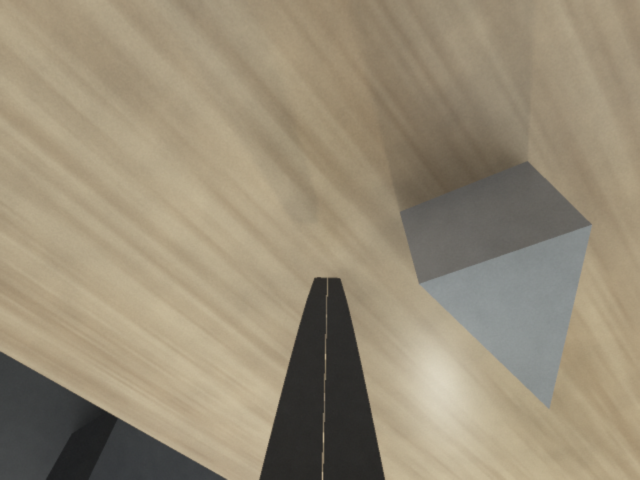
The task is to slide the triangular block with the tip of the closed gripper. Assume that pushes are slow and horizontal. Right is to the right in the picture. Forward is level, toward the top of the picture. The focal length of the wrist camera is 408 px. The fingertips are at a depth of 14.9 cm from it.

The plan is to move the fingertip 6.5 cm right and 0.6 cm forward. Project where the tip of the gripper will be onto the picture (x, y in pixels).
(512, 275)

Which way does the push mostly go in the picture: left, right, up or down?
right

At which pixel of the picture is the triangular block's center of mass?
(497, 274)

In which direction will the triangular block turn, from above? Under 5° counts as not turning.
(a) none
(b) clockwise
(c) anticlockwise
c
